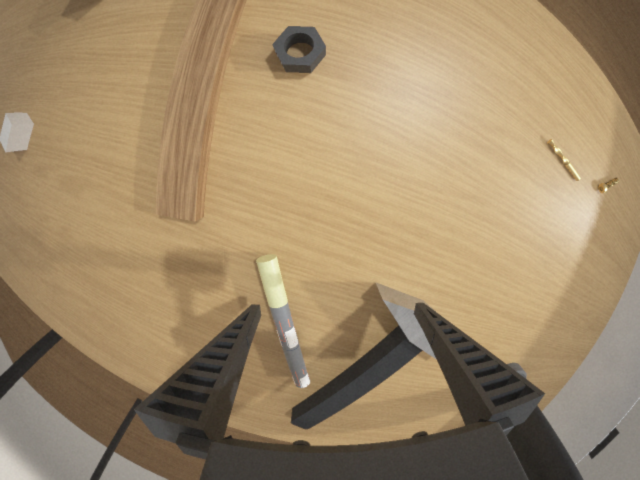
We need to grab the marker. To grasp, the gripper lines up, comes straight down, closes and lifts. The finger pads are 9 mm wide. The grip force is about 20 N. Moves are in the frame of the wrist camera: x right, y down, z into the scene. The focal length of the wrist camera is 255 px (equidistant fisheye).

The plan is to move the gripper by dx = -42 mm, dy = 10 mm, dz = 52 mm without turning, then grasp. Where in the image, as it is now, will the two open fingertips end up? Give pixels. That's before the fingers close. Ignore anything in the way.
(228, 302) and (344, 305)

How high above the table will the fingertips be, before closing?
5 mm

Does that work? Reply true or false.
true

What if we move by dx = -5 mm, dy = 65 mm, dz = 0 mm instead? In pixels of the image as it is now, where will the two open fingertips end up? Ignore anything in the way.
(259, 393) and (398, 392)

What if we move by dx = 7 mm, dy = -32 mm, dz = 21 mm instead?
(276, 258) and (414, 257)

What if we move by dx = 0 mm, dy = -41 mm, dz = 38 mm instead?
(270, 245) and (399, 245)

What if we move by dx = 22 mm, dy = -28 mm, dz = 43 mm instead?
(300, 262) and (422, 261)
